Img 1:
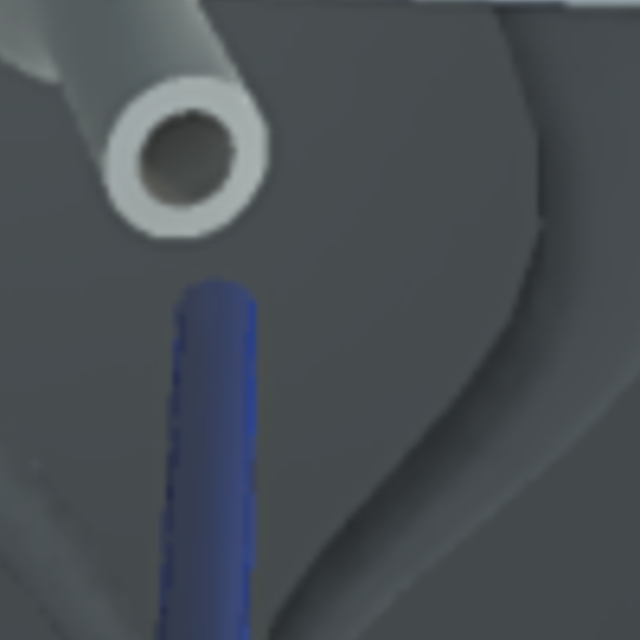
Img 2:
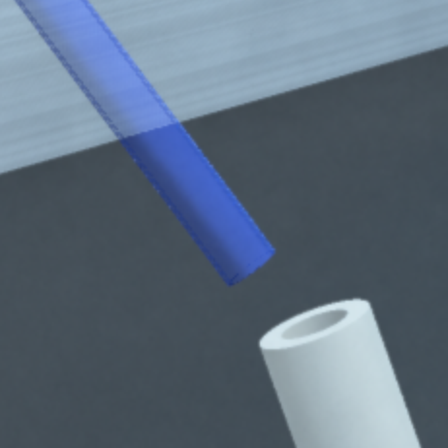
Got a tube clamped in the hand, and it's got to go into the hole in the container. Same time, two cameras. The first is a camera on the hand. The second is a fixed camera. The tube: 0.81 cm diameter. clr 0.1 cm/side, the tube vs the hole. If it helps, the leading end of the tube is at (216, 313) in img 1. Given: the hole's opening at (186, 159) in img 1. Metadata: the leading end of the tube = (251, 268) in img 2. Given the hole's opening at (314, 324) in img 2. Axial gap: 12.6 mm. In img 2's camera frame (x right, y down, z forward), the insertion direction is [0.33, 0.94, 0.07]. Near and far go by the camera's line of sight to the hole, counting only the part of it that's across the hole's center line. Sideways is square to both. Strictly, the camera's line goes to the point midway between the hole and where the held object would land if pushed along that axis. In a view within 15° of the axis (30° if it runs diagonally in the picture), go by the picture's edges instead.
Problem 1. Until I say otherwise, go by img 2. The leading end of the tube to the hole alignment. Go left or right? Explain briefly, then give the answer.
Tip at (251, 268), hole at (314, 324)
Gap along the axis ≈ 12.6 mm
Pushed straight in, it lands at (281, 351)
Its miss has a component of 40.4 px left
Scale that way ≈ 7.08 px/mm
Offset = 40.4 / 7.08 = 5.7 mm
=> right
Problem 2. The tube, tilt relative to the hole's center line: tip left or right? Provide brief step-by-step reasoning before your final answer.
Tip at (251, 268)
30 mm back along its center line: (123, 96)
If it were straight, that would be at (179, 68)
The difference has a component of 62.9 px left
At about 7.22 px/mm, that's 62.9 / 7.22 = 8.7 mm
Its rear end leans asin(8.7 / 30) = 17° that way, so its tip points right
=> right
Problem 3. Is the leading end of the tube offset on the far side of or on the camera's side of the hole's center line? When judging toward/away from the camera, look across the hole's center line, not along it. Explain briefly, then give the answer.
Img 2: tip at (251, 268), hole at (314, 324)
Img 1: tip at (216, 313), hole at (186, 159)
Let g be the gap along the axis, d the offset away from img 2's camera, and s the offset to the right in img 2
s ≈ -5.7 mm
In img 2 it looks 10.3 mm out along the axis: 0.97 g + 0.24 d = 10.3
In img 1 it looks 13.9 mm out along the axis: 0.51 g - 0.85 d - 0.17 s = 13.9
Solving: g = 12.5 mm, d = -7.7 mm
=> camera's side
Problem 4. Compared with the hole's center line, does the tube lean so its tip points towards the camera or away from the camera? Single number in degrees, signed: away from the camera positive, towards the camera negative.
-4
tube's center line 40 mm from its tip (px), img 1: (204, 603)
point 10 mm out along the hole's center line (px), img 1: (211, 209)
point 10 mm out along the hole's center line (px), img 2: (291, 259)
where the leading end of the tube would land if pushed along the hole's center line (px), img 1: (186, 248)
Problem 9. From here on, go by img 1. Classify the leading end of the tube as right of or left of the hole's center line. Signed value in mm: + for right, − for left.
-4.0
